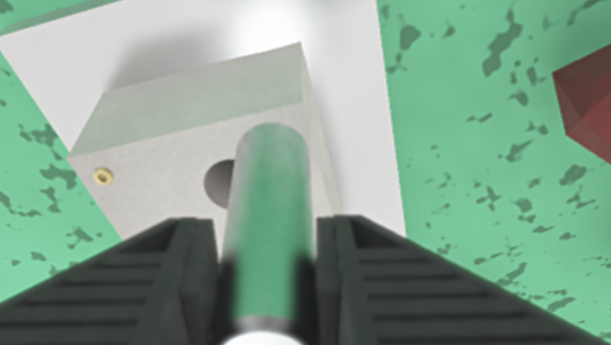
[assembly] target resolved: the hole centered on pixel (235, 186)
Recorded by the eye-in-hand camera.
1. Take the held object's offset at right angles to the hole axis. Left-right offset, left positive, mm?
-6.7 mm
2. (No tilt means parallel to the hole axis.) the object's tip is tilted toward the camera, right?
no
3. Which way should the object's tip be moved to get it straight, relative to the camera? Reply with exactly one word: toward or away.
toward
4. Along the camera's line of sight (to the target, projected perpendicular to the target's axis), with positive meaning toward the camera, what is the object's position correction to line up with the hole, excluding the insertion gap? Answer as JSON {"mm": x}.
{"mm": -13.8}
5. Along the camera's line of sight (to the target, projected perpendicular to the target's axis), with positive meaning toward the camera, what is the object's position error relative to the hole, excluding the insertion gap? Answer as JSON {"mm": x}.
{"mm": 13.8}
